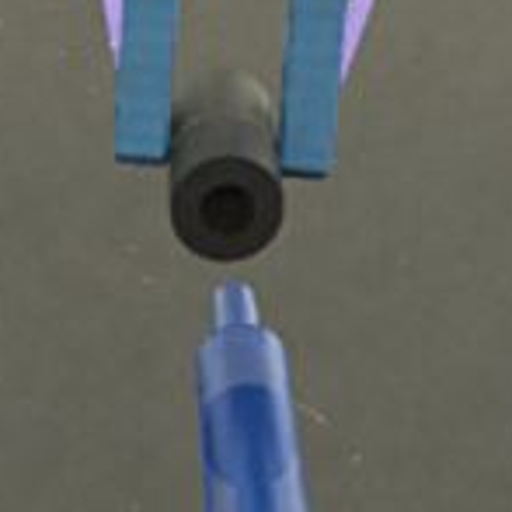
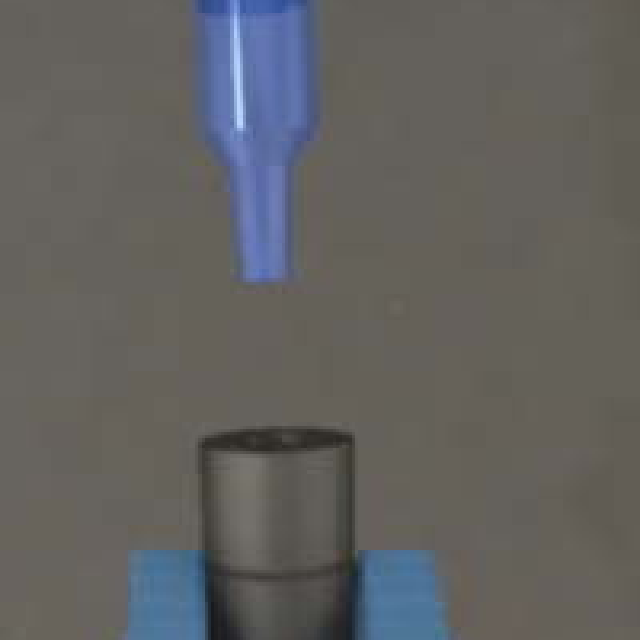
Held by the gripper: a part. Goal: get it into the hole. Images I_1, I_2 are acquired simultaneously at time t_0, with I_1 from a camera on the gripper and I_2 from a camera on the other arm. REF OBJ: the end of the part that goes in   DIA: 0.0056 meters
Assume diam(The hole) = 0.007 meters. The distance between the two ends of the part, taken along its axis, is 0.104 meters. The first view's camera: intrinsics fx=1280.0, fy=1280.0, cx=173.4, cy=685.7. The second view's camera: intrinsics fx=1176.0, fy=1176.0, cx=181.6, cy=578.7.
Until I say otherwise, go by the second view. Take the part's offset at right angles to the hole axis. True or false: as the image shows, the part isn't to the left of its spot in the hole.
False
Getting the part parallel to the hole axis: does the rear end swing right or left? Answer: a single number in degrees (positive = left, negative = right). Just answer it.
-1
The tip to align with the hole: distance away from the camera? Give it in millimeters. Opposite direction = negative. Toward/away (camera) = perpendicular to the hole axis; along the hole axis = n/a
-3.3
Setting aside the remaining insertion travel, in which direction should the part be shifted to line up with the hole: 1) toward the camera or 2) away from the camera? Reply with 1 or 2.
1
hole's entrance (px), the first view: [227, 210]
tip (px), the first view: [233, 299]
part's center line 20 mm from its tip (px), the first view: [244, 403]
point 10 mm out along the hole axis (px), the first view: [230, 255]
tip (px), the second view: [263, 280]
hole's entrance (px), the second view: [275, 439]
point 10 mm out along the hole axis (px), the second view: [272, 327]
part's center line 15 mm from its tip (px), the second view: [256, 102]
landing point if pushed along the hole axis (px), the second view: [268, 434]
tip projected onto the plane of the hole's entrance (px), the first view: [227, 235]
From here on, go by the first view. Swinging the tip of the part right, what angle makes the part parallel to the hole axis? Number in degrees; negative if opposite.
1
